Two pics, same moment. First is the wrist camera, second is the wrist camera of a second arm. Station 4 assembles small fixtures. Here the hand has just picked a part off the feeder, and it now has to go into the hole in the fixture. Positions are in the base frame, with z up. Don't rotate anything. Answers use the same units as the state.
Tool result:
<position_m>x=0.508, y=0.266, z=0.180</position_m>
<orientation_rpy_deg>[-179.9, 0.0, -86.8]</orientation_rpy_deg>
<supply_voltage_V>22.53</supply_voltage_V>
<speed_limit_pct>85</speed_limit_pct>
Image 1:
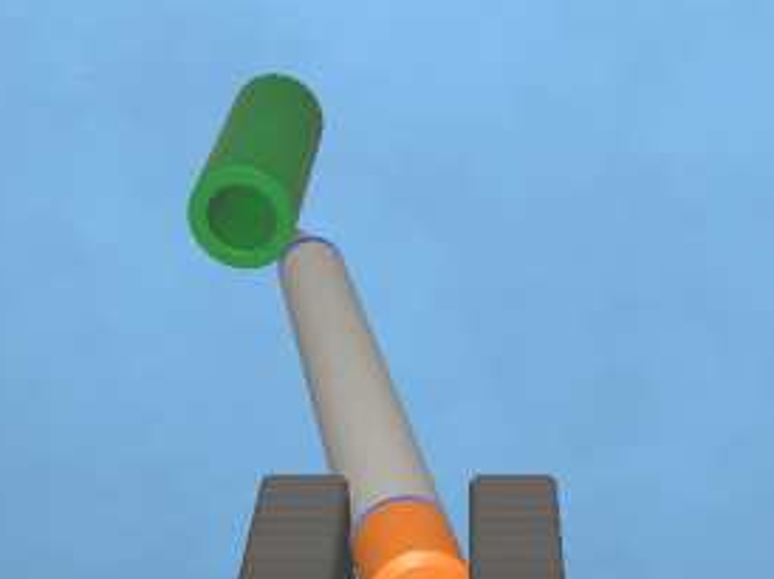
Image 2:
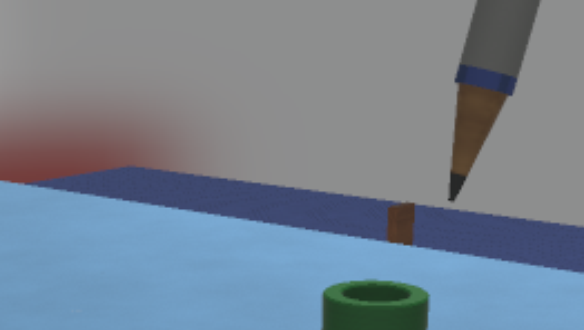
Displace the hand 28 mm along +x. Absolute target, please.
x=0.536, y=0.266, z=0.180
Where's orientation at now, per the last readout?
[-179.9, 0.0, -86.8]
